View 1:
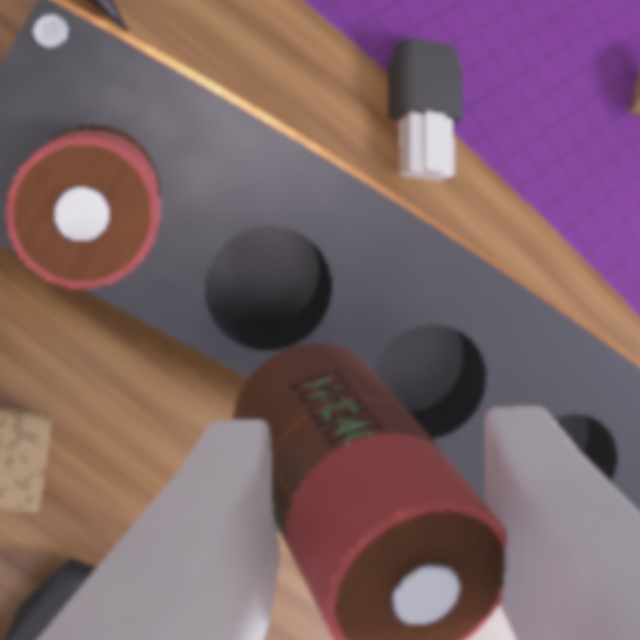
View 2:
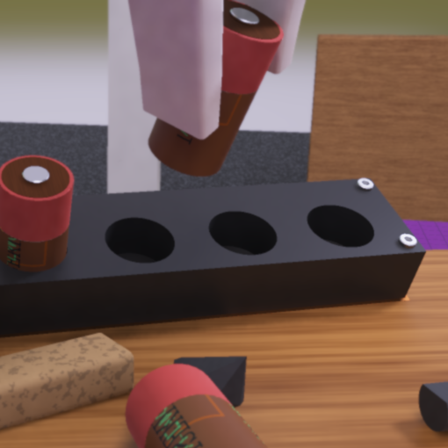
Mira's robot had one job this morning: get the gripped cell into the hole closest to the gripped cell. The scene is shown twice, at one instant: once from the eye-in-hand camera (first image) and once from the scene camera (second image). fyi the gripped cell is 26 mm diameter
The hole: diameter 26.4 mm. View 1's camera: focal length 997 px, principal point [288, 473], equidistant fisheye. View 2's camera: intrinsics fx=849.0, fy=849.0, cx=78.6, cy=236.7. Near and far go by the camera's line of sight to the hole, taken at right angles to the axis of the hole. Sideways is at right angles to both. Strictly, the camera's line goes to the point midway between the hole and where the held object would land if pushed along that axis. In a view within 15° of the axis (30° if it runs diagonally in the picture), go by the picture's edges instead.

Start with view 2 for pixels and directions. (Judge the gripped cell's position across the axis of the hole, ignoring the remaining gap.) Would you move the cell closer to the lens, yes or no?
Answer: No

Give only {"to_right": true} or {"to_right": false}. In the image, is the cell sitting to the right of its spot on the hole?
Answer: {"to_right": true}

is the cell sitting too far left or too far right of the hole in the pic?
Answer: too far right

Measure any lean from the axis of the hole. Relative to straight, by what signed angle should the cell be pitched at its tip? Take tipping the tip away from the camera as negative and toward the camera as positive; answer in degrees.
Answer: -3°

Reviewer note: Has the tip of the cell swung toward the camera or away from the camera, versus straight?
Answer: The tip has swung 3° toward the camera.

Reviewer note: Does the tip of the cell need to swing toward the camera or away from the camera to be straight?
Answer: The tip needs to swing 3° away from the camera.

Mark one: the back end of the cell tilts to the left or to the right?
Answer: right

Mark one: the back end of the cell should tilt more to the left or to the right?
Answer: left
